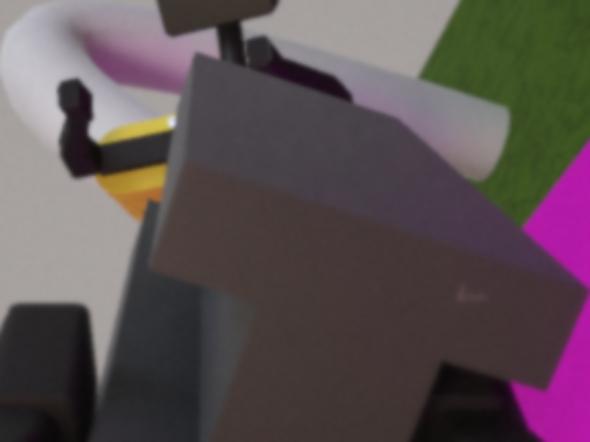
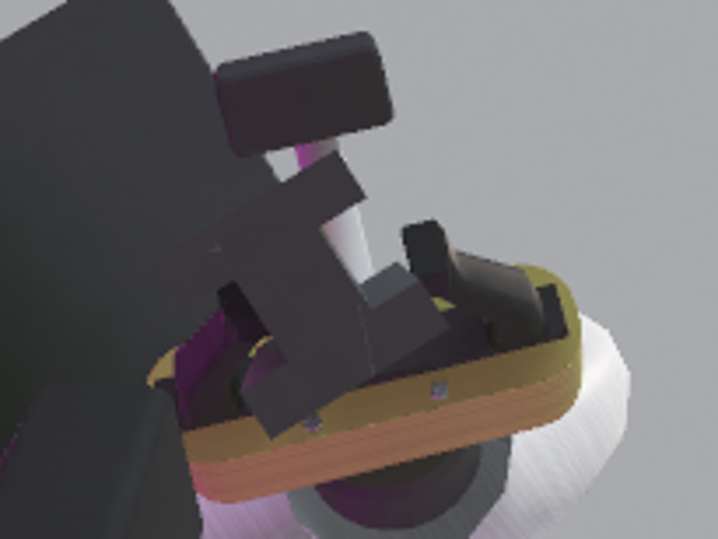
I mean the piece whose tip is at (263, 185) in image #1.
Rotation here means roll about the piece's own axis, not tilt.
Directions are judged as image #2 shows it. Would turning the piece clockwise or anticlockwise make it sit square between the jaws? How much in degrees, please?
18 degrees clockwise
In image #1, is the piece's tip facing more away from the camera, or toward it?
Away
